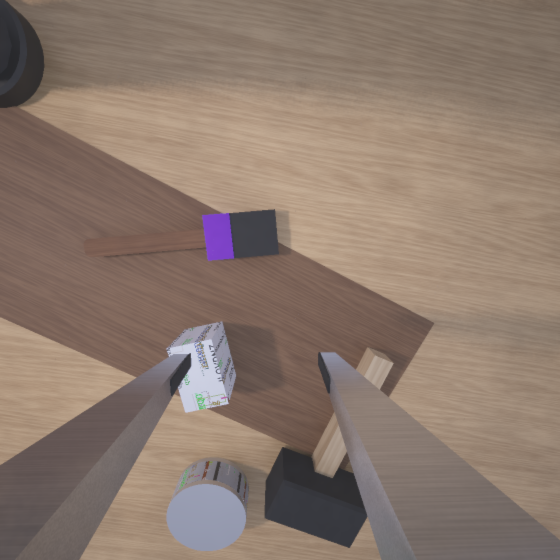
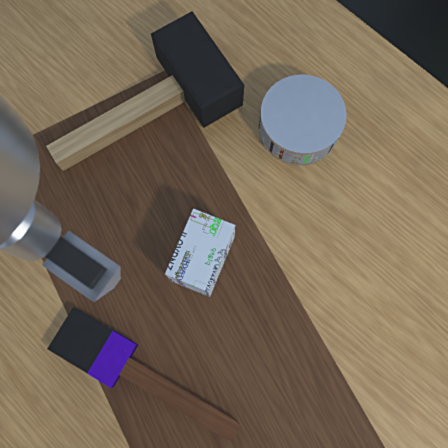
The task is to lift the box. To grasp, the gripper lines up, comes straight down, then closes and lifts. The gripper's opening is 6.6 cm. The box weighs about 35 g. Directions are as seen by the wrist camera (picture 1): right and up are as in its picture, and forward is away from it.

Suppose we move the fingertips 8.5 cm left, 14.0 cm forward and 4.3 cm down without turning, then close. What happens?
A finger hits the box on the way in.
